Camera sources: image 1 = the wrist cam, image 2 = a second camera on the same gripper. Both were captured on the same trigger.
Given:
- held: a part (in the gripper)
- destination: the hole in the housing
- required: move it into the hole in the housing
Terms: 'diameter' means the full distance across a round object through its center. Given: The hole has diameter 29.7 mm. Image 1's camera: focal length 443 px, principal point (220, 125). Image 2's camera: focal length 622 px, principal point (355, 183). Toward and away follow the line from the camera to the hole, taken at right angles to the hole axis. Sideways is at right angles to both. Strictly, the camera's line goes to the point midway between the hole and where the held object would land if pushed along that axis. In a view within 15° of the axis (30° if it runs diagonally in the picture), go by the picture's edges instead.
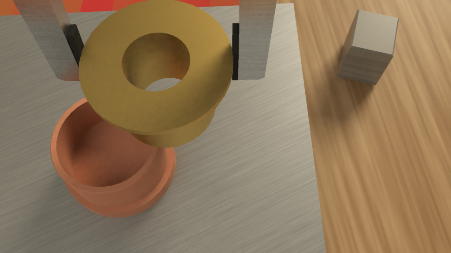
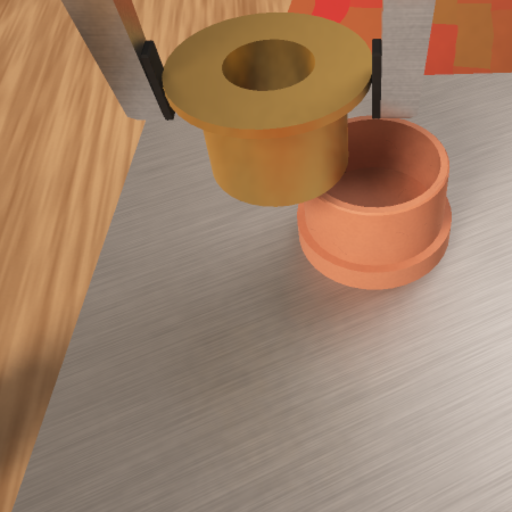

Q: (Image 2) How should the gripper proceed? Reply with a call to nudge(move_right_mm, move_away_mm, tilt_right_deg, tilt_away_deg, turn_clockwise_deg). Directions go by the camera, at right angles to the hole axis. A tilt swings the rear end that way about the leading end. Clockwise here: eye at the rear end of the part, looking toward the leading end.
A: nudge(20.2, 6.7, 0, 0, 0)
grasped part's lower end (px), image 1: (168, 102)
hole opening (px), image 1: (105, 139)
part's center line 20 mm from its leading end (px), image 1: (157, 67)
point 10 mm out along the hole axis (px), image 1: (96, 126)
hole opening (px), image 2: (374, 160)
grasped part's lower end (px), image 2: (280, 158)
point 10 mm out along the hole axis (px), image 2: (375, 125)
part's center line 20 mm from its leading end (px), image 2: (270, 76)
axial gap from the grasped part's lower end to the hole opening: 8.0 mm
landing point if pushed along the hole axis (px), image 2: (284, 185)
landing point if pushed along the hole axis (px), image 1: (171, 114)
